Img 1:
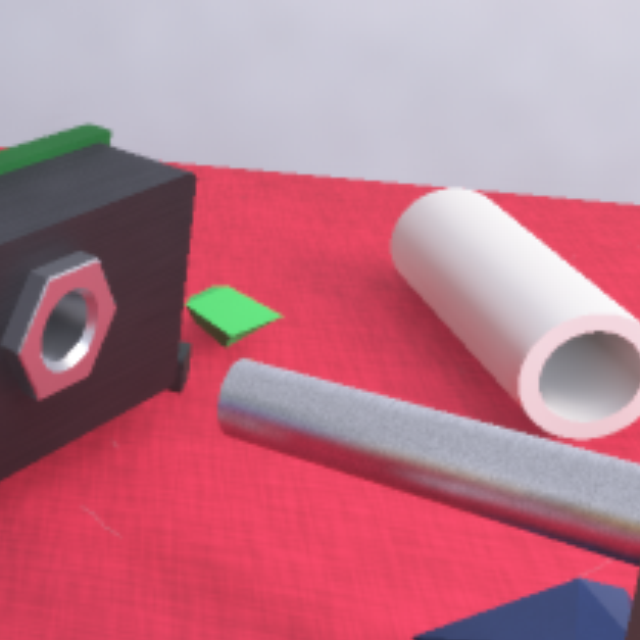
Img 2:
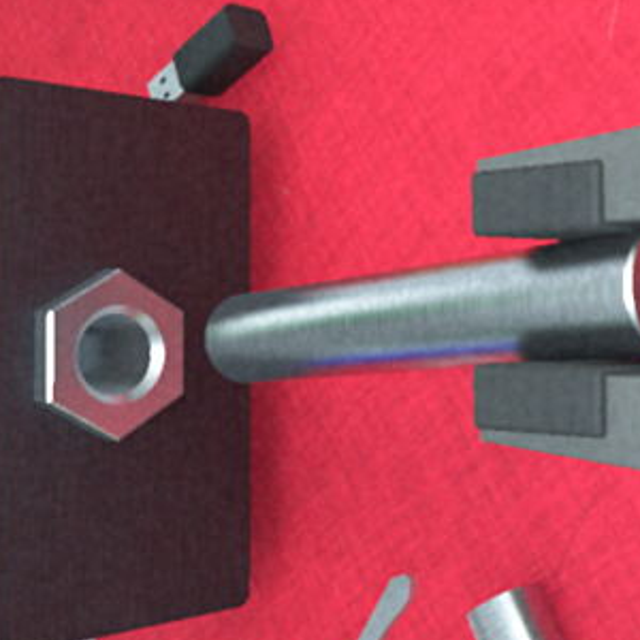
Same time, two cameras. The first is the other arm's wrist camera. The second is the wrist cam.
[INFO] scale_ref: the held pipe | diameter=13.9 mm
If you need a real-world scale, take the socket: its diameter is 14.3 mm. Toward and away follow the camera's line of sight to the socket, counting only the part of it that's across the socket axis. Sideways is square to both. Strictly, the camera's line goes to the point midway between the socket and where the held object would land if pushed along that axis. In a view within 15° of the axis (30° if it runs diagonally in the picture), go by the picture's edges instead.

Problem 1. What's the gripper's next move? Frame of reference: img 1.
Tilt the held pipe's back end 8° down in the image, pivoting on its tip. Shift the held pipe 1.6 mm down in the image and 2.6 mm towards the camera. Then guide it straight in.

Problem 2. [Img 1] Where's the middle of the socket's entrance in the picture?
x=70, y=329

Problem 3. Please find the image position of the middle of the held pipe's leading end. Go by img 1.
x=237, y=397

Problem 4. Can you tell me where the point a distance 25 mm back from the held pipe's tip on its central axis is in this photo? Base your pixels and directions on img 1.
x=380, y=439

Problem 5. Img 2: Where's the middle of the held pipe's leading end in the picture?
x=245, y=338

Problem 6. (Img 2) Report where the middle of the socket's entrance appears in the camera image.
x=120, y=354

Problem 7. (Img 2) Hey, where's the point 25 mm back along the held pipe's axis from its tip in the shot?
x=336, y=328

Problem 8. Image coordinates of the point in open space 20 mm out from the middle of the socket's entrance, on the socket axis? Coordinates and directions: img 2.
x=188, y=356

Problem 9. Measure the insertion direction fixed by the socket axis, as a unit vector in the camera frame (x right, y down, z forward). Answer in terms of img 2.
[-0.78, 0.01, 0.62]

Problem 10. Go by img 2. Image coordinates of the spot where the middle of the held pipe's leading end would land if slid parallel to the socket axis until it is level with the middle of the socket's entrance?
x=120, y=336

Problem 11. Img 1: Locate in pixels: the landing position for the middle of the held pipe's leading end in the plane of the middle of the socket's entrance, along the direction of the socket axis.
x=80, y=325
